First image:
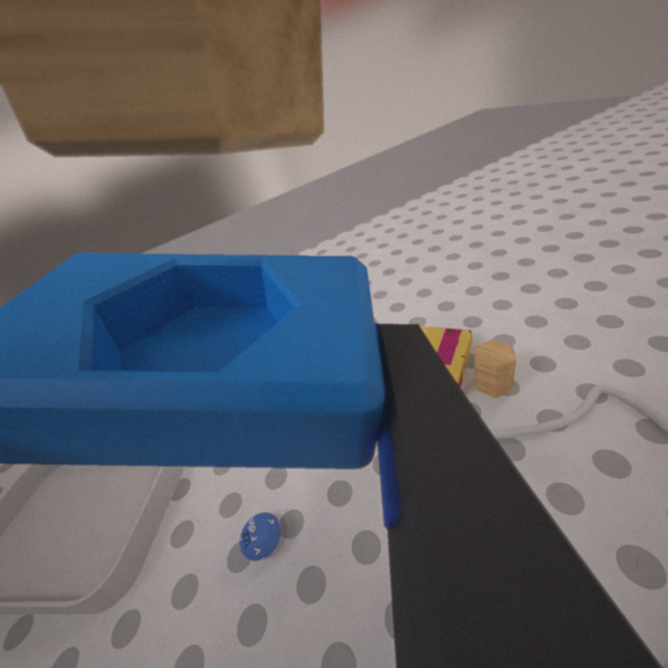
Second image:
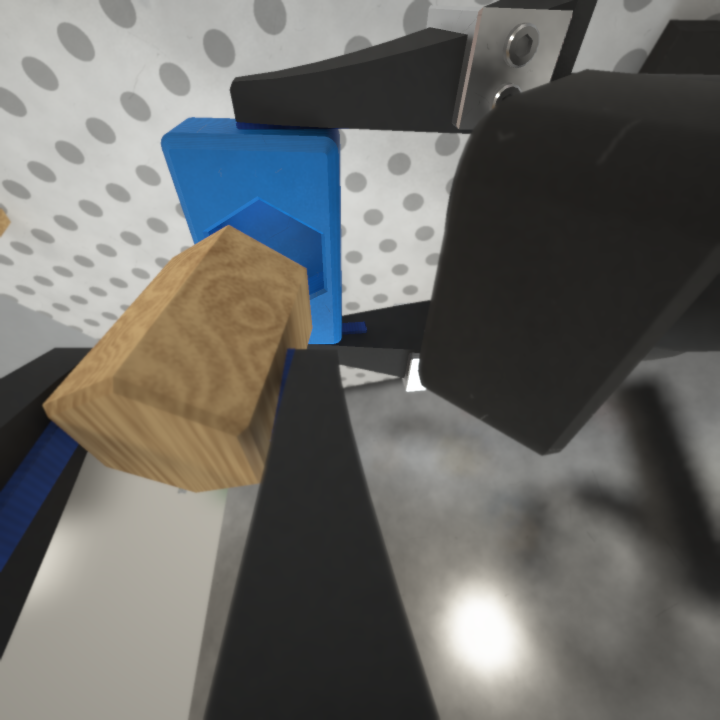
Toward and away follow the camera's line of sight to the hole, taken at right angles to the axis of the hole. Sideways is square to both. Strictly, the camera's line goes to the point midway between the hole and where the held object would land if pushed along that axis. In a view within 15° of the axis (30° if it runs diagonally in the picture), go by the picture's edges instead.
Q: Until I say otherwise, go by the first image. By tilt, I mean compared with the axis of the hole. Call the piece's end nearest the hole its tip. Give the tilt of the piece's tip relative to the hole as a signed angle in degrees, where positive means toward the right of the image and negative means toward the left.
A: -1.6°

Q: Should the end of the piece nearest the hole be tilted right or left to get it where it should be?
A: right

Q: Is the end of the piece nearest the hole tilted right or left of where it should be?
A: left

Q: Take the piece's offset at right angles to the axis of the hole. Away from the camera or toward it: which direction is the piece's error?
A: Toward the camera.

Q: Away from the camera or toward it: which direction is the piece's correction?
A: Away from the camera.

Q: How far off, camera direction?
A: 2.9 mm too close to the camera.

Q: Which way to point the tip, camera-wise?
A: Away from the camera.

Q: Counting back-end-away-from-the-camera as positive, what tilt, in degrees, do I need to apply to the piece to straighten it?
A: -6.6 degrees

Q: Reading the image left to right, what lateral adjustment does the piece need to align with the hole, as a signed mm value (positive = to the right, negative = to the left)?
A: -5.4 mm
